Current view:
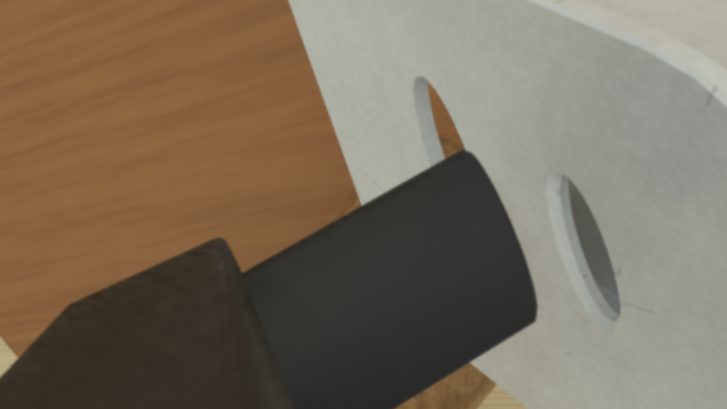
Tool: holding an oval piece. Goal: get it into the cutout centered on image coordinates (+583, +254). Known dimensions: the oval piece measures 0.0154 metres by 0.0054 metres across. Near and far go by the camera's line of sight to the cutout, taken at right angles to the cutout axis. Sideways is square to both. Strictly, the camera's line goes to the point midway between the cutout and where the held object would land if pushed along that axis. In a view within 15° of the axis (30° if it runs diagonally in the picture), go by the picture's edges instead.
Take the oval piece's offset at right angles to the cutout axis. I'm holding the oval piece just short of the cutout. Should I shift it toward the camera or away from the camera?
I should shift it away from the camera.
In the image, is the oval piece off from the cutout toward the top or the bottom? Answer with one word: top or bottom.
top
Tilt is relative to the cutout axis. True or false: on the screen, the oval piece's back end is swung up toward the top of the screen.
True
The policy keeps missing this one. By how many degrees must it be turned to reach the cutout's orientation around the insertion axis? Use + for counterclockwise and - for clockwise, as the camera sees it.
-16°
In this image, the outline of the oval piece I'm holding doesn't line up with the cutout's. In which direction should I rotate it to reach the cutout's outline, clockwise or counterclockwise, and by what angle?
Clockwise, 16°.
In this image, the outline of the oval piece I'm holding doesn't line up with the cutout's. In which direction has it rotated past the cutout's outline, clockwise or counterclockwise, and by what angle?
Counterclockwise, 16°.
